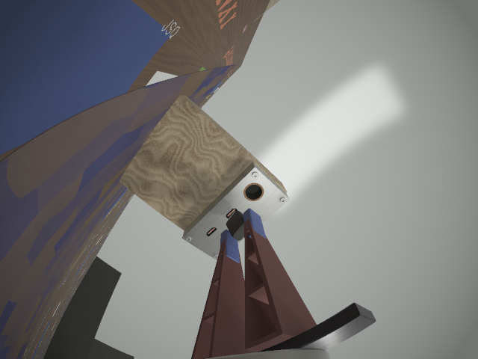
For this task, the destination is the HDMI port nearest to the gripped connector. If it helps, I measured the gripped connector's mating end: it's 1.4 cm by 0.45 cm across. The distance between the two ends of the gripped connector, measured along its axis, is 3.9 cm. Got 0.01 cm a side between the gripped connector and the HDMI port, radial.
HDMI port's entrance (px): [231, 213]
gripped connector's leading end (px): [232, 216]
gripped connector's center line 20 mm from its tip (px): [237, 223]
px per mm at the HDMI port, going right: 1.0
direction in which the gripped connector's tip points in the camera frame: [-0.24, -0.17, 0.96]
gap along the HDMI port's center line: 5.9 mm
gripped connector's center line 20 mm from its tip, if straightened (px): [233, 228]
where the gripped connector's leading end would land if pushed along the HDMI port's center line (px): [232, 213]

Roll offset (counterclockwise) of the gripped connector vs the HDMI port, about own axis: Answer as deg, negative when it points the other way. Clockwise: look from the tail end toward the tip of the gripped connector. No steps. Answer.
1

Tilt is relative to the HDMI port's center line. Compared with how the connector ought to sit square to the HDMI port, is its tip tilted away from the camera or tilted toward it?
Away from the camera

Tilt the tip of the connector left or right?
Right
